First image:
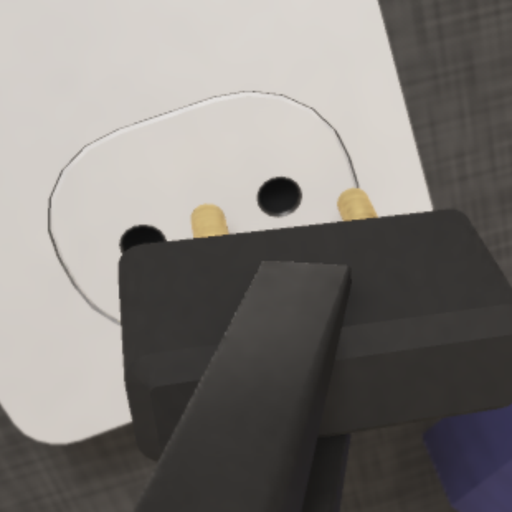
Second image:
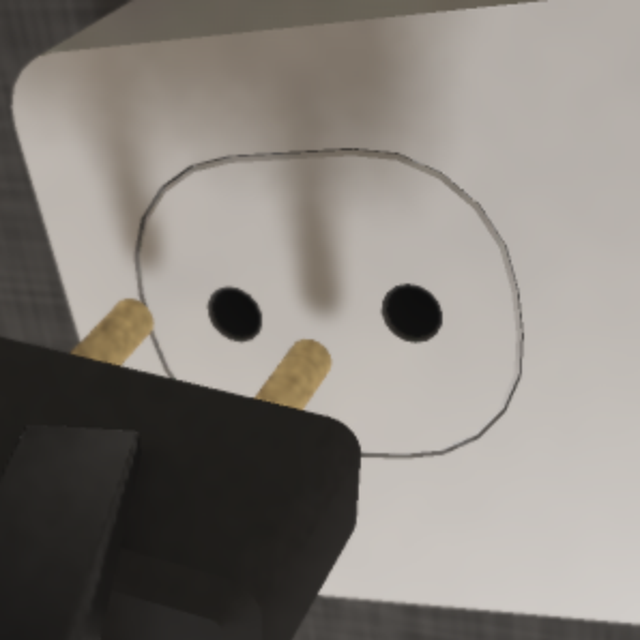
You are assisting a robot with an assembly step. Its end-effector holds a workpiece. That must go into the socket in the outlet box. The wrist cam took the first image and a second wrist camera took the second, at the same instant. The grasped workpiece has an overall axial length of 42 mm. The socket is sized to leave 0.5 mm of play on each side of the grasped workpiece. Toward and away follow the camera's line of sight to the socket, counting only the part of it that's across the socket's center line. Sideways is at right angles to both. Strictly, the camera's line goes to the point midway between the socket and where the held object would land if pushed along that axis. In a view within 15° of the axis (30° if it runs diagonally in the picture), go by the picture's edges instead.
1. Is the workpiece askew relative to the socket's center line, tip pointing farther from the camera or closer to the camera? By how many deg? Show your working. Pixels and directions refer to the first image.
If it were straight, the workpiece would be seen about 30° from end-on
It's seen about 28° from end-on
Its tail end leans 30 - 28 = 2° closer to the camera, so its tip points farther from the camera
Final answer: 2° farther

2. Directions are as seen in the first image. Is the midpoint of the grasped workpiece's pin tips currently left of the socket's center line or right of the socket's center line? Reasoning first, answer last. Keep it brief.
Tip at (281, 209), socket at (212, 220)
Gap along the axis ≈ 3.8 mm
Pushed straight in, it lands at (276, 195)
Its miss has a component of 68.9 px right
Scale that way ≈ 7.57 px/mm
Offset = 68.9 / 7.57 = 9.1 mm
Final answer: right

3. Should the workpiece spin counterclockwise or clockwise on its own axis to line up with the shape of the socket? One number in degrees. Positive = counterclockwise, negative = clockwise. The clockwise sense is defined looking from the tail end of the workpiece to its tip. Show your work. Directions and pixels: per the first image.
Across its tip, its midline runs from (191, 219) to (367, 199)
Matched to the socket, that would run from (196, 238) to (364, 180)
So it's rolled about 14° clockwise
Final answer: +14

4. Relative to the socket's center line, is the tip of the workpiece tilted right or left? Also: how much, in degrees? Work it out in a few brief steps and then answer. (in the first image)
Tip at (281, 209)
30 mm back along its center line: (322, 331)
If it were straight, that would be at (328, 339)
The difference has a component of 4.5 px left
At about 9.17 px/mm, that's 4.5 / 9.17 = 0.5 mm
Its tail end leans asin(0.5 / 30) = 1° that way, so its tip points right
Final answer: 1° right

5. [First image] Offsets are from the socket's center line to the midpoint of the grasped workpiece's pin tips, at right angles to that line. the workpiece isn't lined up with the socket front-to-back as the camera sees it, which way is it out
forward, toward the camera

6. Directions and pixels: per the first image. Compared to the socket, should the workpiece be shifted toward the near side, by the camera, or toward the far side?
Toward the far side, 1.1 mm.

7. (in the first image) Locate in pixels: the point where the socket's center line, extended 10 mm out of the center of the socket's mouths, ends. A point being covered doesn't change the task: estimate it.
(222, 259)

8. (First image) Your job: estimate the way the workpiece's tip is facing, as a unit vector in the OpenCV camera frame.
[-0.28, -0.57, 0.77]

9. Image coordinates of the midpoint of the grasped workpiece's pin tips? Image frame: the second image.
(222, 335)

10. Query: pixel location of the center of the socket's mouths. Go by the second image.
(320, 314)

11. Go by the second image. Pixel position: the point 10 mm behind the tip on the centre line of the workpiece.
(180, 387)

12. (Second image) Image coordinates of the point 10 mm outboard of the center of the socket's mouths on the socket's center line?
(280, 361)

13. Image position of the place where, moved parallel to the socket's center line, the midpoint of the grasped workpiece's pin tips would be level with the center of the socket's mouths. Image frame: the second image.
(238, 318)

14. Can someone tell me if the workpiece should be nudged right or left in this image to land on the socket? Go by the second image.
It should be nudged right.

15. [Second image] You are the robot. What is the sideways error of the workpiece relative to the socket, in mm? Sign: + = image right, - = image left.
-5.8 mm
